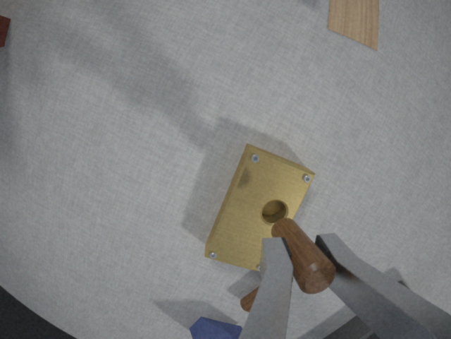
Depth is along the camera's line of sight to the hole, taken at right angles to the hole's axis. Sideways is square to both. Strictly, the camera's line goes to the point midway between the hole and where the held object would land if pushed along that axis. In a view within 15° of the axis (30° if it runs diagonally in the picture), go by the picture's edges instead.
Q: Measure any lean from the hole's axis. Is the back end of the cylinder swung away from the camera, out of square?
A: No

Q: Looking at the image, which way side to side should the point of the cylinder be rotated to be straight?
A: Right

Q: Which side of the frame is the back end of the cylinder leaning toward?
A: Right
